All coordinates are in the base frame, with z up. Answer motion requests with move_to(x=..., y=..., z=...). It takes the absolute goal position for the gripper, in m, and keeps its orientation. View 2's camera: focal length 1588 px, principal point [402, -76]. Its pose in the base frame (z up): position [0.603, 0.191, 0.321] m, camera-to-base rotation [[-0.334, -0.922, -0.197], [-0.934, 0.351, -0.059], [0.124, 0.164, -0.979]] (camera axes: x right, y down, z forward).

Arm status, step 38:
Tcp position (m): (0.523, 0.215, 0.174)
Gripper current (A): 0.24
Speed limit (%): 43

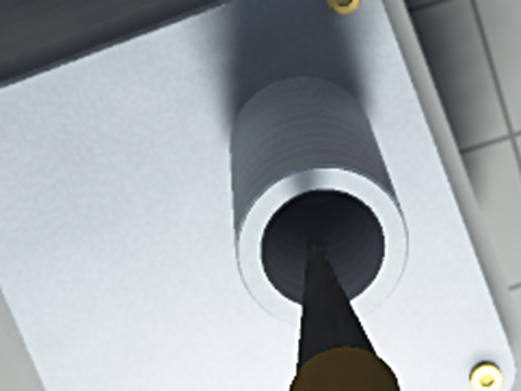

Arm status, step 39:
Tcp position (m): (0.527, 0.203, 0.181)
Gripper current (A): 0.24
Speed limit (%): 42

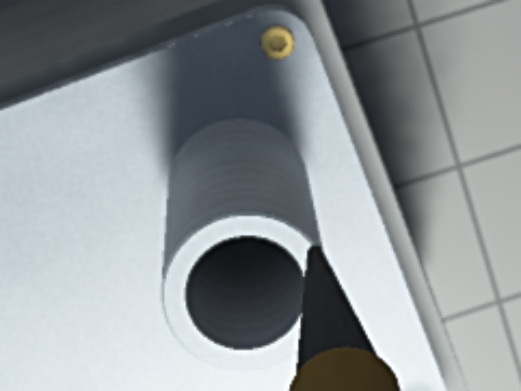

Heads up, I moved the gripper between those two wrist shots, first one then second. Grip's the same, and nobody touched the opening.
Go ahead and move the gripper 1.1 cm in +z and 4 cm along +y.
move_to(x=0.527, y=0.243, z=0.192)

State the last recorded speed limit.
42%
